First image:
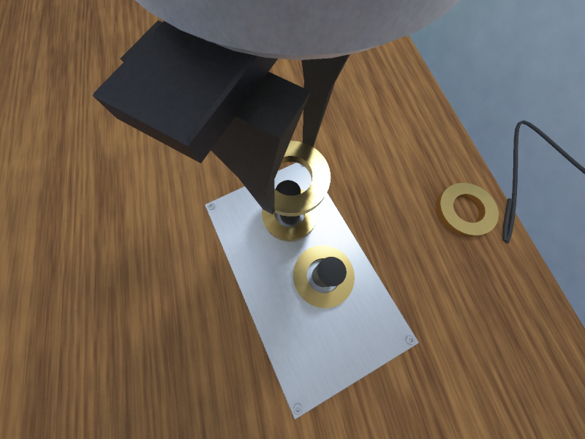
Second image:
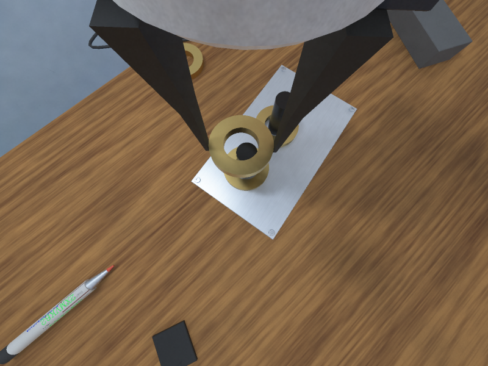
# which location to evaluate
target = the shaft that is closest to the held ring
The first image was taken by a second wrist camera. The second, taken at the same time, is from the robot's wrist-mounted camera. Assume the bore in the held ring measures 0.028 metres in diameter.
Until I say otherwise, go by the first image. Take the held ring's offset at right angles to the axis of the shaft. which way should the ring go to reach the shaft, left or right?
left
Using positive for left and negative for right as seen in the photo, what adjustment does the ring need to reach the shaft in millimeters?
+2.6 mm
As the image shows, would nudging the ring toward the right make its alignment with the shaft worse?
Yes
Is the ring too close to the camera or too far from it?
Too far
